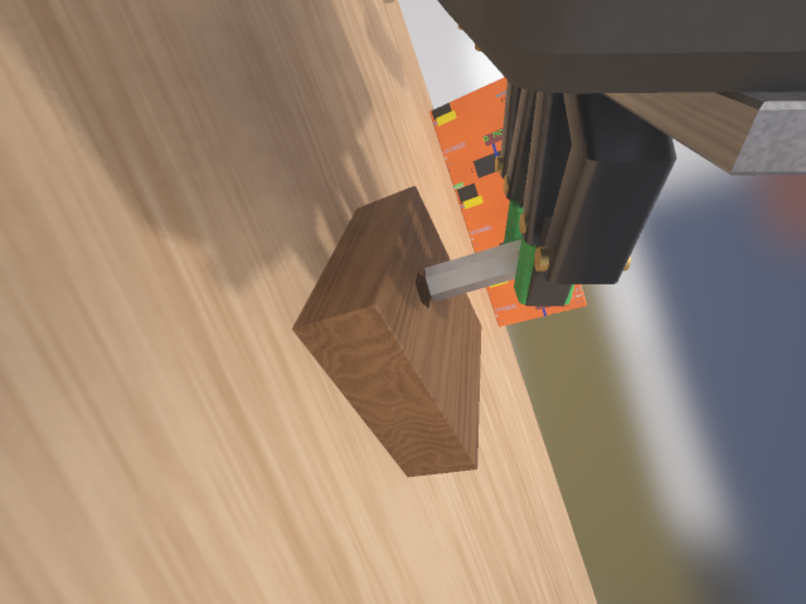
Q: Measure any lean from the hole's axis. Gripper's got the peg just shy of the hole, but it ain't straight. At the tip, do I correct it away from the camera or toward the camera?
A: Away
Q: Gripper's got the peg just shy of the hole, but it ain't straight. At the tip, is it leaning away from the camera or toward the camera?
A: Toward
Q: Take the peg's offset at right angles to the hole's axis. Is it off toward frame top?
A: Yes
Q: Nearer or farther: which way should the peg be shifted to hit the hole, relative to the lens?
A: Nearer
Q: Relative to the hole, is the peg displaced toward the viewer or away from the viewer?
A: Away from the viewer
